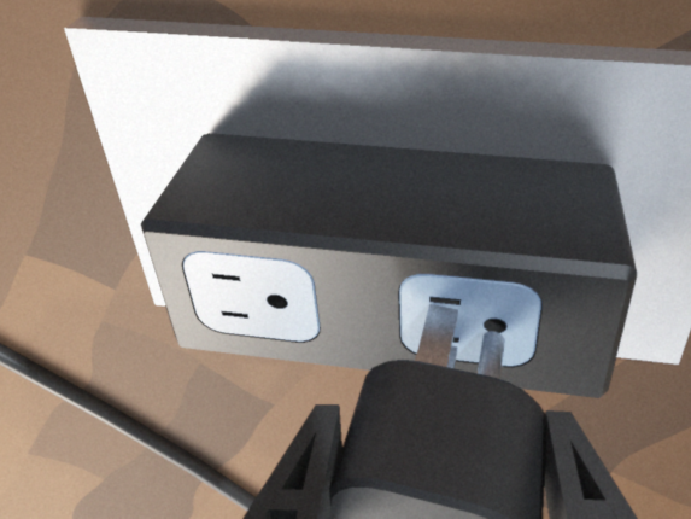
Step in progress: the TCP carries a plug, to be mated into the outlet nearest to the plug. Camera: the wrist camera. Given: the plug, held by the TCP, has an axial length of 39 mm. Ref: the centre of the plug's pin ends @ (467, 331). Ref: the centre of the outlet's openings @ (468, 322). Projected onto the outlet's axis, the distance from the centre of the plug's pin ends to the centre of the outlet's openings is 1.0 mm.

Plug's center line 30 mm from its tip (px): (439, 478)
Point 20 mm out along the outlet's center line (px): (461, 414)
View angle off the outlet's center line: 53 degrees
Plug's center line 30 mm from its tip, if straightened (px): (457, 481)
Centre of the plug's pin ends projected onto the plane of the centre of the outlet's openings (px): (467, 327)

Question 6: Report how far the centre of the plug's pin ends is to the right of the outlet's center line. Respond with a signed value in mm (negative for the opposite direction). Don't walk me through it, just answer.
0.0

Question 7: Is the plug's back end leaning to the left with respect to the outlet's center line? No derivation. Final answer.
Yes
